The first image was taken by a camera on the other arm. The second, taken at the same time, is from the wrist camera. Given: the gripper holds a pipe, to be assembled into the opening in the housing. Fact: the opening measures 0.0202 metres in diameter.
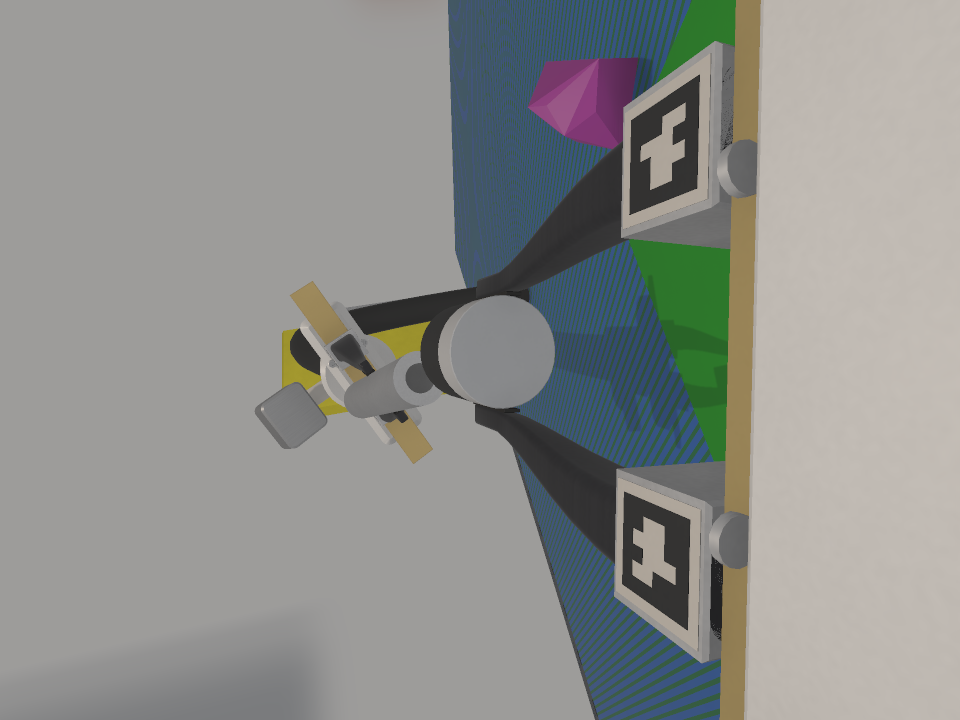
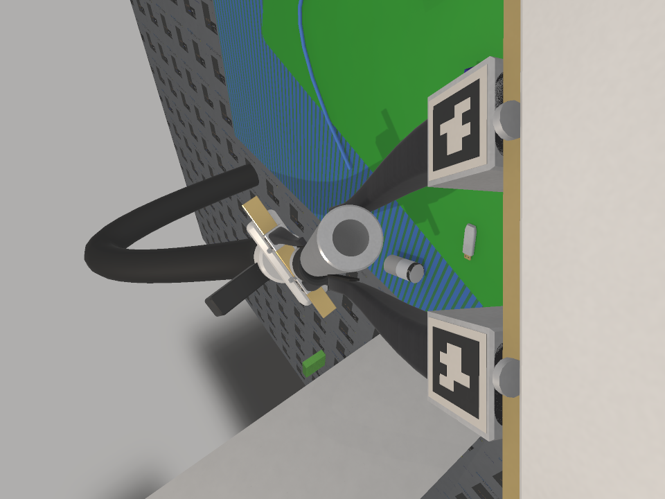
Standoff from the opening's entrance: 35.7 mm
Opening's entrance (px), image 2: (318,264)
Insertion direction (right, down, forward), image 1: [0.34, 0.02, -0.94]
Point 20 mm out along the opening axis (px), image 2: (327,265)
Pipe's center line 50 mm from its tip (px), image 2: (329,251)
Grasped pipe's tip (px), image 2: (318,258)
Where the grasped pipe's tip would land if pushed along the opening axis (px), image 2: (303,257)
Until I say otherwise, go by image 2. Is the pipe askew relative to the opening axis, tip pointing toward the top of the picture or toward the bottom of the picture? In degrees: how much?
Down, 5°
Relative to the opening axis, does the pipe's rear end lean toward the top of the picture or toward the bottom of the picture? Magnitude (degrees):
Up, 5°
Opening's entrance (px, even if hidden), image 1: (465,351)
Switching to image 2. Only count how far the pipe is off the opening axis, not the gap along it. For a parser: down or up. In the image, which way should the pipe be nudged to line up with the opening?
down
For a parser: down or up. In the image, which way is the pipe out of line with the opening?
up
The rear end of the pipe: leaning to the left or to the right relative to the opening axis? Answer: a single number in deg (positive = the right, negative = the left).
-9
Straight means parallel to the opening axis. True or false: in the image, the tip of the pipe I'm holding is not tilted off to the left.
True
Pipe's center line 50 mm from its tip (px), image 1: (385,391)
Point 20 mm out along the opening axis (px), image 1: (446,351)
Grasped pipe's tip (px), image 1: (420,378)
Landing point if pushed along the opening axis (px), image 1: (448,384)
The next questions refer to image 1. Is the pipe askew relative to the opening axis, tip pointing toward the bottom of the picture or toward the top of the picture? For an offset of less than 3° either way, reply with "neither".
Up
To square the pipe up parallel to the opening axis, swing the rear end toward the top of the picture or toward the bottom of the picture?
Up
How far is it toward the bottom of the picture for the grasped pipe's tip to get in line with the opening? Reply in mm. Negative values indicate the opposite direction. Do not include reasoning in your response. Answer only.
-10.2
